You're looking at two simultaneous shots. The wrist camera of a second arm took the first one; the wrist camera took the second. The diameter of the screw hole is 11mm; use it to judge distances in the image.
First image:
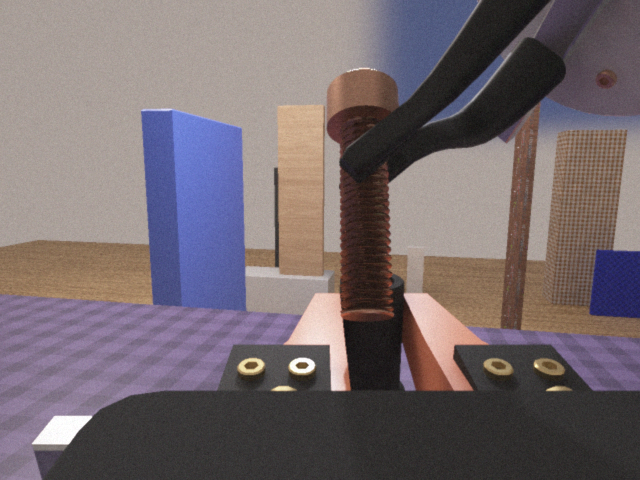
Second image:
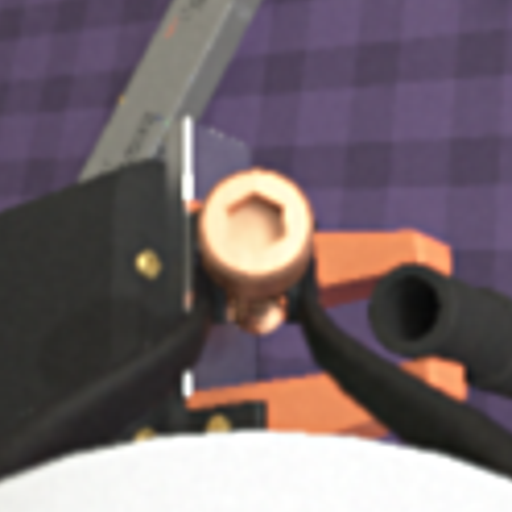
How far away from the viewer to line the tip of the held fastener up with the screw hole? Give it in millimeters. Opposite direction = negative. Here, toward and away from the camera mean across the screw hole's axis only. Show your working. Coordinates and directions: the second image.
The second image: tip at (256,307), screw hole at (409,308)
The first image: tip at (367,317), screw hole at (372,279)
Let g be the gap along the axis, d the offset away from the second image's camera, and s the offset downward in the second image
s ≈ 8.9 mm
In the second image it looks 25.2 mm out along the axis: 0.45 g + 0.89 d - 0.05 s = 25.2
In the first image it looks -6.9 mm out along the axis: 0.95 g - 0.31 d - 0.11 s = -6.9
Solving: g = 2.7 mm, d = 27.4 mm
So: -27.4

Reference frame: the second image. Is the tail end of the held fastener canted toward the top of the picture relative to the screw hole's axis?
yes

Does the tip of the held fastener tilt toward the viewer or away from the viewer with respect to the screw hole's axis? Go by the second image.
away
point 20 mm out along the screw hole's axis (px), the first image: (374,199)
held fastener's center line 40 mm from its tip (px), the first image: (362,128)
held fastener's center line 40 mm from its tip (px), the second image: (256,243)
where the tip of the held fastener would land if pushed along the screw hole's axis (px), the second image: (264,310)
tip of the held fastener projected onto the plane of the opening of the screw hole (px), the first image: (366,330)

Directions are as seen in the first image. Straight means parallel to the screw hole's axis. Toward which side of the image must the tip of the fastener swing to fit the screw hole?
Left
